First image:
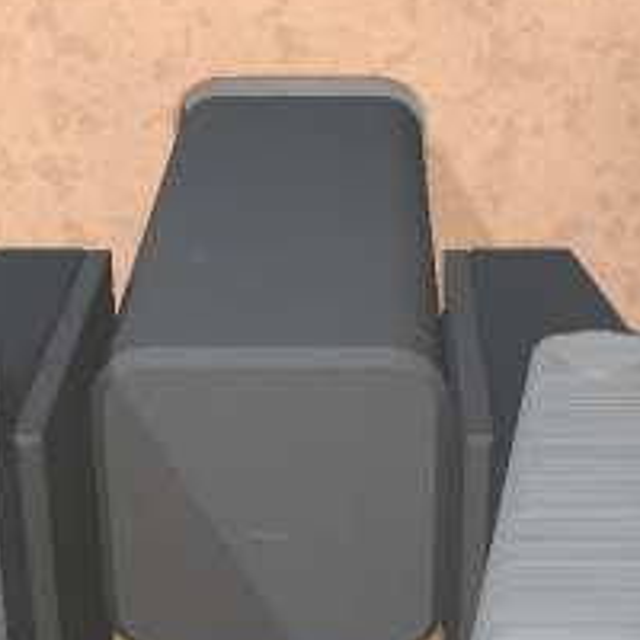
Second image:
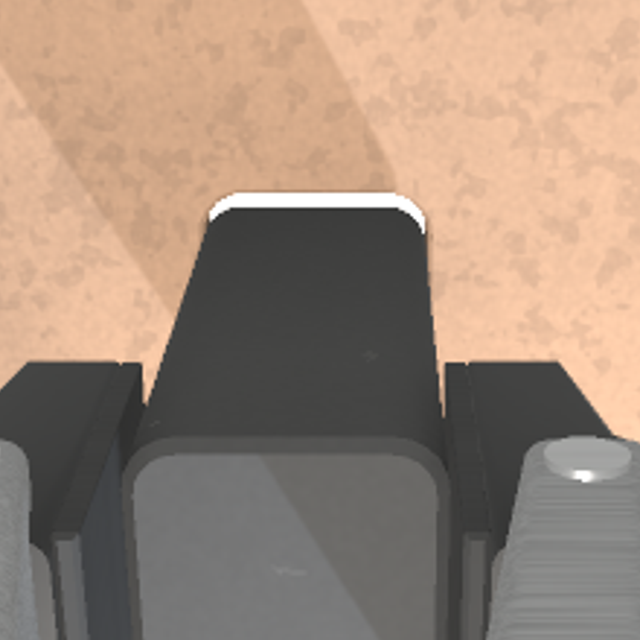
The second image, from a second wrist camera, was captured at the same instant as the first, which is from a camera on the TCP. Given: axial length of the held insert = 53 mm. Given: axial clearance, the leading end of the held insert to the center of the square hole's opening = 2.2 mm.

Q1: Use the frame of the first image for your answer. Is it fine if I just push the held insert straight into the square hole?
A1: Yes. It's lined up and straight, so guide it straight in.
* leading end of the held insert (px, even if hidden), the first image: [301, 209]
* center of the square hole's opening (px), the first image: [302, 200]
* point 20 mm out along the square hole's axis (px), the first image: [294, 286]
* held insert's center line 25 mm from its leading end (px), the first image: [290, 323]
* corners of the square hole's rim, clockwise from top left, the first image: [176, 81], [424, 81], [421, 311], [187, 311]
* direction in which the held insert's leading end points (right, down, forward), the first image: [0.00, -0.43, 0.90]
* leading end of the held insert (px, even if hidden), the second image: [316, 310]
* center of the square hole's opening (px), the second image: [316, 303]
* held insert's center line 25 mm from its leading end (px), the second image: [305, 415]
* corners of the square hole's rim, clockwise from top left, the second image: [201, 194], [428, 194], [424, 406], [211, 406]
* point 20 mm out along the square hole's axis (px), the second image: [309, 381]
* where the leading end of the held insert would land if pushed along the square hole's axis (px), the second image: [316, 302]
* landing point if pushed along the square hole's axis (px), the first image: [302, 200]
